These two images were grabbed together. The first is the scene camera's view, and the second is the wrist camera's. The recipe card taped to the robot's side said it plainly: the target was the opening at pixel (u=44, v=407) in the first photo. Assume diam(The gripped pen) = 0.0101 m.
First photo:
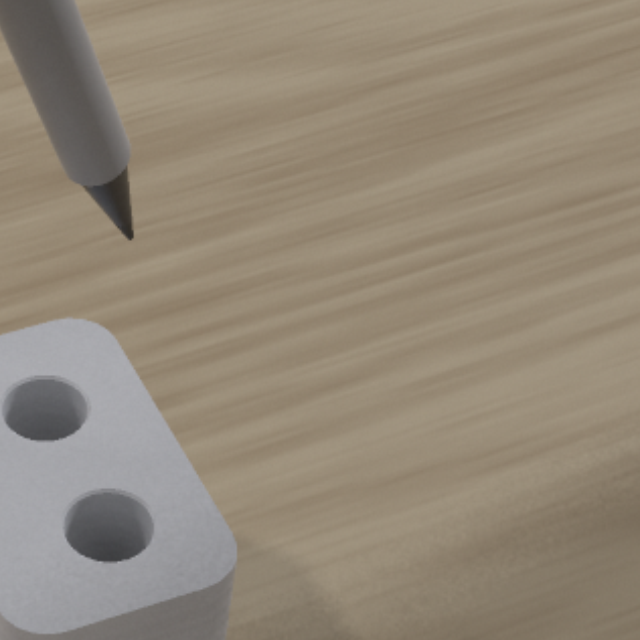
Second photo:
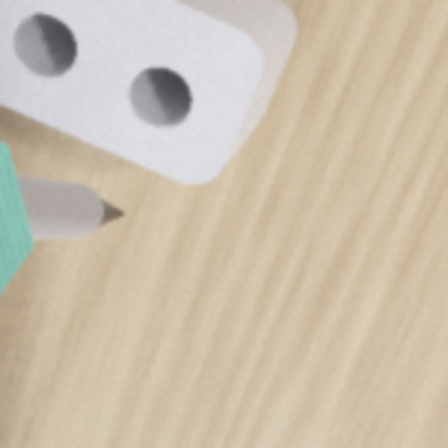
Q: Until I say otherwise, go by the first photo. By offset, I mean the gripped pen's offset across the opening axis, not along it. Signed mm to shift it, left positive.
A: 13 mm
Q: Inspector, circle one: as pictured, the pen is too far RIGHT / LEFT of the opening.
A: Right
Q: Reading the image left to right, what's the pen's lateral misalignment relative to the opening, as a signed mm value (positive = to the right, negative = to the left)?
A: +13 mm
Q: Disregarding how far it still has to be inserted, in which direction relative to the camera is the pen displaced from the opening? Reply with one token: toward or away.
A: away
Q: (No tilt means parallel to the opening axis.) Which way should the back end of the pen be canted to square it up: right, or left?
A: It should be canted right.
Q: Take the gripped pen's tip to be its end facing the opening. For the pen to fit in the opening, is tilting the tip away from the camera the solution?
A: No
